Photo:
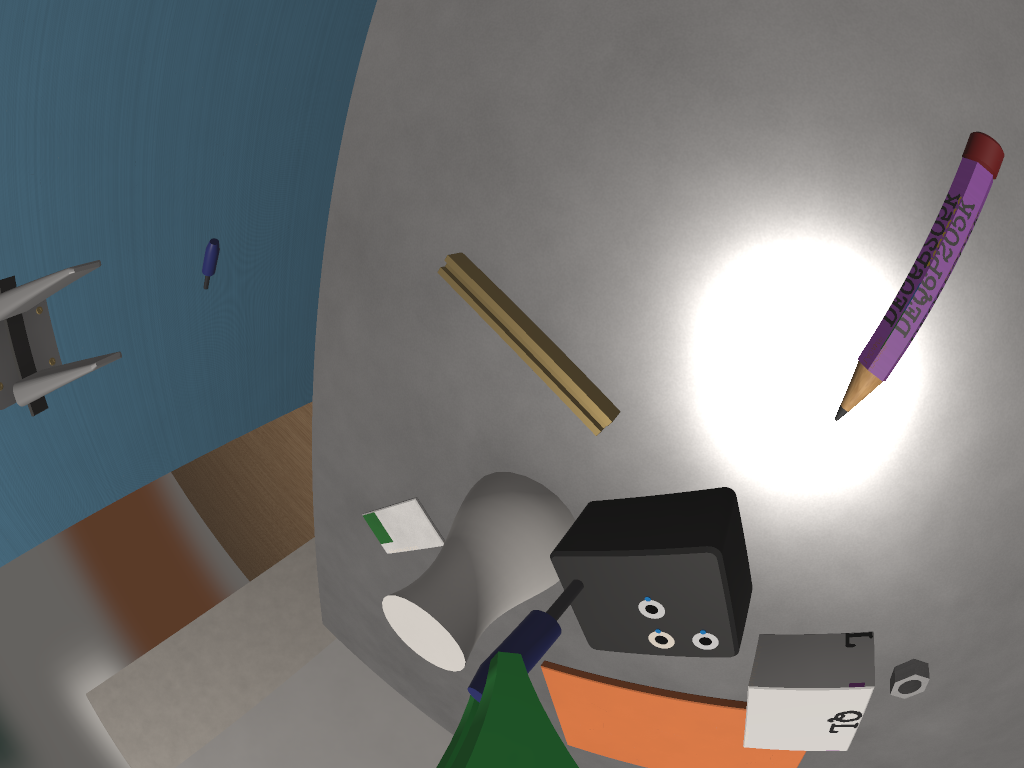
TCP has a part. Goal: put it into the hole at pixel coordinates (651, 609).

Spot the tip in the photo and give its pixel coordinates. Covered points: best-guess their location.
(579, 583)

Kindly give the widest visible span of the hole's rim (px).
13

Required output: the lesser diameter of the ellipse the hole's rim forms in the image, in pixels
9

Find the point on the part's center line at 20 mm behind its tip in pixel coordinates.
(541, 628)

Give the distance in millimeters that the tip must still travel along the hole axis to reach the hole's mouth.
9 mm

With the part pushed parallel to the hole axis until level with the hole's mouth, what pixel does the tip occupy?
(590, 564)

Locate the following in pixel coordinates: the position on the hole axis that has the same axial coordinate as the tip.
(642, 629)

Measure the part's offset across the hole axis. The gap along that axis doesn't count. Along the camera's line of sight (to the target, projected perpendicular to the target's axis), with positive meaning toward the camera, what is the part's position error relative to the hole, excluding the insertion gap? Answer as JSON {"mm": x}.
{"mm": 7}

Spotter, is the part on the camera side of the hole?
Yes

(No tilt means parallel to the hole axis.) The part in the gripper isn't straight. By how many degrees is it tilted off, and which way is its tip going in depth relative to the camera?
2°, tip toward the camera

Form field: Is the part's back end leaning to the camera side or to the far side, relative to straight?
The back end leans 2° to the far side.

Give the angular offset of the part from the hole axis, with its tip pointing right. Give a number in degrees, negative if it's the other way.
5

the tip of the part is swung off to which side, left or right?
right
